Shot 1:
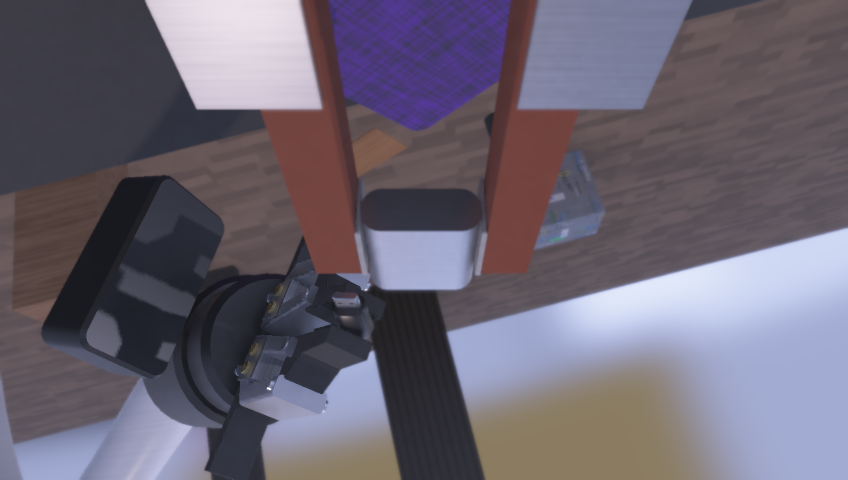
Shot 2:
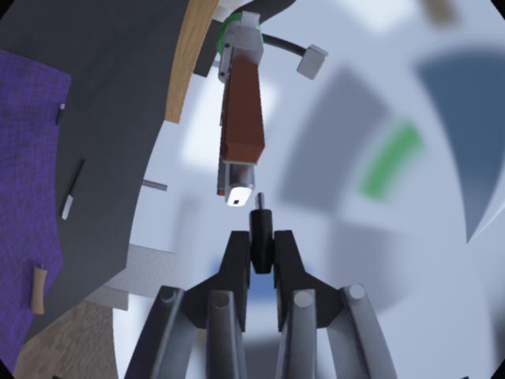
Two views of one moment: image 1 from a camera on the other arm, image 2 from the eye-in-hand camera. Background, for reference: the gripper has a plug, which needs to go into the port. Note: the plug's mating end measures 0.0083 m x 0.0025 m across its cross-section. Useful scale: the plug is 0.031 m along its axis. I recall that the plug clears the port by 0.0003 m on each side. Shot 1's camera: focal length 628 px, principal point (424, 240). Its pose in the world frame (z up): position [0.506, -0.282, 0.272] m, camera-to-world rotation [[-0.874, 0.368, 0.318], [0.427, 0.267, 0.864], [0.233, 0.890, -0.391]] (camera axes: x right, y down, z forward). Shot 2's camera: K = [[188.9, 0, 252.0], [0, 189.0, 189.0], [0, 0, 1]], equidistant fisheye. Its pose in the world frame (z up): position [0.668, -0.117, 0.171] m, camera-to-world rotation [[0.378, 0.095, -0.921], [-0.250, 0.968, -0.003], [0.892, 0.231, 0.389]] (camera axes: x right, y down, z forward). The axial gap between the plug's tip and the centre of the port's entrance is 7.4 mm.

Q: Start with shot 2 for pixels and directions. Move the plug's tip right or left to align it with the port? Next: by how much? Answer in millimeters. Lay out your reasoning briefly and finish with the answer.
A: Leading end at (259, 195), port at (236, 202)
Gap along the axis ≈ 7.4 mm
Pushed straight in, it lands at (258, 178)
Its miss has a component of 22.3 px right
Scale that way ≈ 2.02 px/mm
Offset = 22.3 / 2.02 = 11.0 mm
Answer: 11.0 mm left
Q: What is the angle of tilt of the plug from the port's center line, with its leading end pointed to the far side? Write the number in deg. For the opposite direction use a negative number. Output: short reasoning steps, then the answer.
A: If it were straight, the plug would be seen about 69° from end-on
It's seen about 73° from end-on
Its rear end leans 73 - 69 = 4° to the far side, so its leading end points to the near side
Answer: -4
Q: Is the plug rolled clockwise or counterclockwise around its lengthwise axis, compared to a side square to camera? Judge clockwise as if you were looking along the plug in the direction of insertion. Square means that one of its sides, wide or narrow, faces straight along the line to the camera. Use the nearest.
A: Clockwise
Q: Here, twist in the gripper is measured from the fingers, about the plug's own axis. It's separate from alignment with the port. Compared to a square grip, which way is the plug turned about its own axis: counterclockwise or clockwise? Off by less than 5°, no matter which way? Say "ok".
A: Clockwise
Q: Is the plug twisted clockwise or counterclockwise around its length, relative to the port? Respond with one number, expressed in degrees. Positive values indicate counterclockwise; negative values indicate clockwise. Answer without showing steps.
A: 3
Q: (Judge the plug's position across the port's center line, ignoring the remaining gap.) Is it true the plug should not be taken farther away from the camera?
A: No
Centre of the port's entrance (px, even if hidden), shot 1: (444, 271)
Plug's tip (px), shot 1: (344, 295)
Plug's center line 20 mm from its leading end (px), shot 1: (354, 320)
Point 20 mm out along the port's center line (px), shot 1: (442, 297)
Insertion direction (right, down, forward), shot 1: [0.00, -0.48, -0.88]
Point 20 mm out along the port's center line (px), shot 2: (236, 237)
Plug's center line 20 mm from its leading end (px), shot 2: (261, 244)
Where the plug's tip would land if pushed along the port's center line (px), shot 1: (341, 285)
